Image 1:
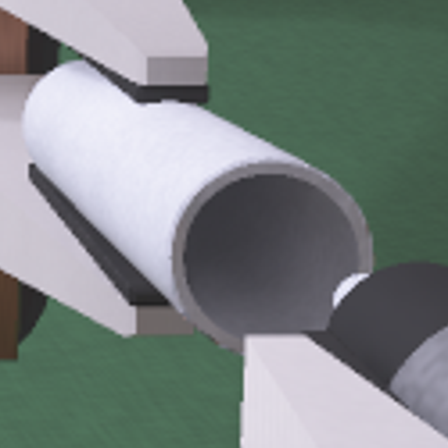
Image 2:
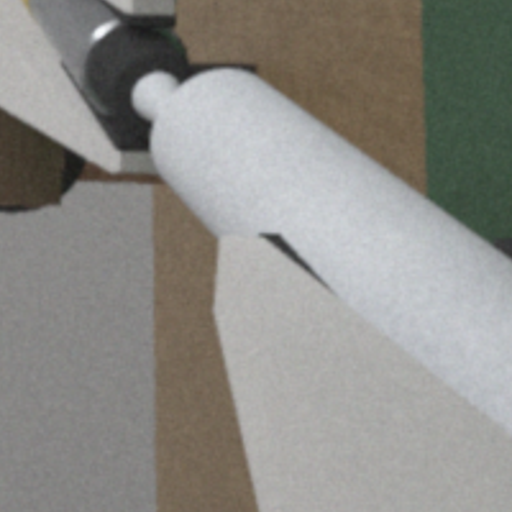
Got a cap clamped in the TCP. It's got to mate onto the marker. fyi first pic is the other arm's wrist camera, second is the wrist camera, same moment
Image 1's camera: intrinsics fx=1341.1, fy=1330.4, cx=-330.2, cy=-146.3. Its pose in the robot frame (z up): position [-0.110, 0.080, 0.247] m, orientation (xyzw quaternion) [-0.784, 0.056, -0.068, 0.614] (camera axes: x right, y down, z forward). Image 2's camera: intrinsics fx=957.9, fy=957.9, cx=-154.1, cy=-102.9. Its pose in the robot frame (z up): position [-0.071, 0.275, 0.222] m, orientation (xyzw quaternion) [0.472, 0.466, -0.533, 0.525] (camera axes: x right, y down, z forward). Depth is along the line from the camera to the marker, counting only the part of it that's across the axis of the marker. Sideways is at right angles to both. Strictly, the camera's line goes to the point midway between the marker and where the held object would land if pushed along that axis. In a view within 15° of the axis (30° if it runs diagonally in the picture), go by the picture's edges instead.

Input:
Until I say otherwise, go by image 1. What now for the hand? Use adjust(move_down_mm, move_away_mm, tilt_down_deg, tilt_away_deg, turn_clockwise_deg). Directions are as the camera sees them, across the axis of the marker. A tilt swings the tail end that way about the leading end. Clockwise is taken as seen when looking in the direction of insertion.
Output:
adjust(-2.3, 0.6, -4, -7, 0)
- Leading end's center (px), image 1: [271, 259]
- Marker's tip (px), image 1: [361, 300]
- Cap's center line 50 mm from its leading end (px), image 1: [96, 129]
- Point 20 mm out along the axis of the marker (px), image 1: [241, 193]
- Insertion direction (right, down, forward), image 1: [-0.01, 0.12, -0.99]
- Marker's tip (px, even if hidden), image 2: [174, 116]
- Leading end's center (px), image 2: [216, 134]
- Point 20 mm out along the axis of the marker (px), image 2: [240, 193]
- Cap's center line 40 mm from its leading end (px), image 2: [496, 384]
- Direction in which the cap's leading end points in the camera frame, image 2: [-0.13, -0.21, 0.97]
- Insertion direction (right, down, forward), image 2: [0.00, -0.17, 0.99]
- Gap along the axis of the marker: 10 mm
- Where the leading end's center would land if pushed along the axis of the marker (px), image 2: [186, 101]
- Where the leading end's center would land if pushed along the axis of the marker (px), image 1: [332, 317]

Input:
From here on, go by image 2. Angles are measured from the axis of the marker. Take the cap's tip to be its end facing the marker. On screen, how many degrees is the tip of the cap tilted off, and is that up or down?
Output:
3°, up

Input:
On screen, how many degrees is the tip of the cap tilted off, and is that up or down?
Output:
3°, up

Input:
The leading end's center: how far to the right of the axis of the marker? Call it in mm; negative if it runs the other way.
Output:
1

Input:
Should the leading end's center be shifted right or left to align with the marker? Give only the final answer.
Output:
Left
